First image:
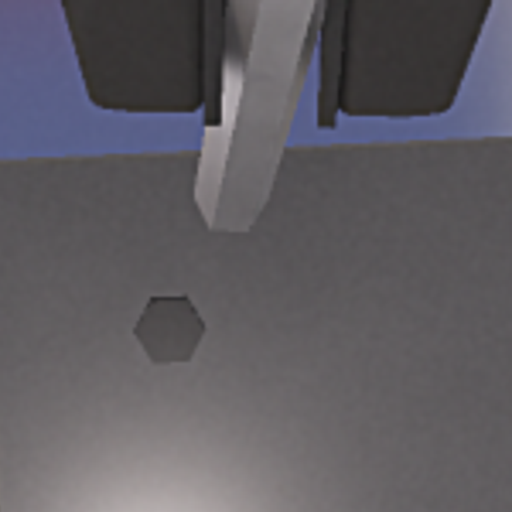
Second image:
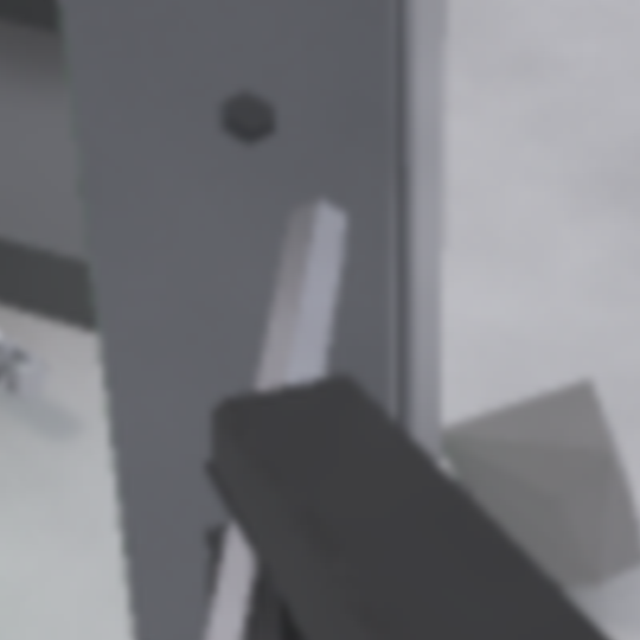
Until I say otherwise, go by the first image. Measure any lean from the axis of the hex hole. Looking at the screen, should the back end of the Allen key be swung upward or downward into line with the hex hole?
downward
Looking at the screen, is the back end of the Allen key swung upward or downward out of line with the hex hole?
upward
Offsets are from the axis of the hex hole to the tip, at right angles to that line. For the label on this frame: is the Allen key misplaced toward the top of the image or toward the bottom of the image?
Top
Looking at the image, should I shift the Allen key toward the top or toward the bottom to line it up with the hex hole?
Shift it toward the bottom of the image.
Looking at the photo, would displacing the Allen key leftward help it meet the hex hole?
Yes
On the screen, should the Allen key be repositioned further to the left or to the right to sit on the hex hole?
It should be repositioned further to the left.
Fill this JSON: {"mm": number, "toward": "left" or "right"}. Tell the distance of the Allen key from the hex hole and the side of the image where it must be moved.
{"mm": 4.5, "toward": "left"}
